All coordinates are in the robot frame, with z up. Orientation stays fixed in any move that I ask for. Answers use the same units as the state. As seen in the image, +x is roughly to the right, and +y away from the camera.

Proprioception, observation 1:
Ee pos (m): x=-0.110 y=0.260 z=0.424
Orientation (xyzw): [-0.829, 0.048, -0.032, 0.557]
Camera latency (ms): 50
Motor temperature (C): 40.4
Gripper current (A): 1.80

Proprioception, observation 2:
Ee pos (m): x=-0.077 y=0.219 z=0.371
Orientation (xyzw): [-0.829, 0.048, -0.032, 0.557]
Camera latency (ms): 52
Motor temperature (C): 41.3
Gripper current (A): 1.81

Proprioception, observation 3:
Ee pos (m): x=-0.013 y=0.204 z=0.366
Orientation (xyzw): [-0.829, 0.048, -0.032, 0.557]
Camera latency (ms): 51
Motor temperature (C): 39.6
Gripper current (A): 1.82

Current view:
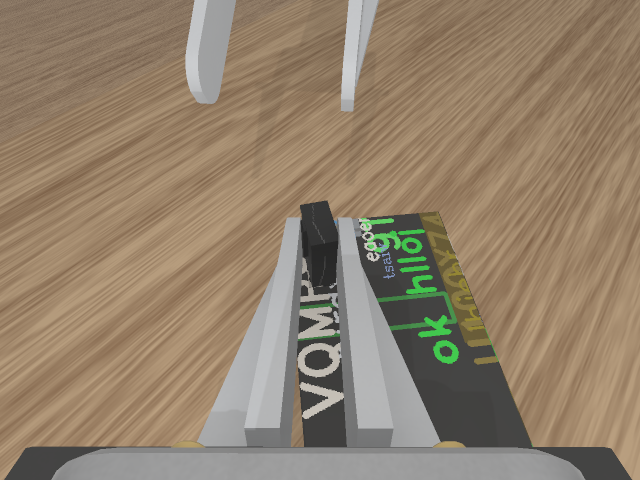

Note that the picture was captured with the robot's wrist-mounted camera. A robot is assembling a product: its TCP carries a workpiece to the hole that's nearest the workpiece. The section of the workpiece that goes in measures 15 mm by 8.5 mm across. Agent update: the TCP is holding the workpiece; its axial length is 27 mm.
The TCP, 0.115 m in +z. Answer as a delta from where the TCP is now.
x=0.000 y=0.000 z=0.115
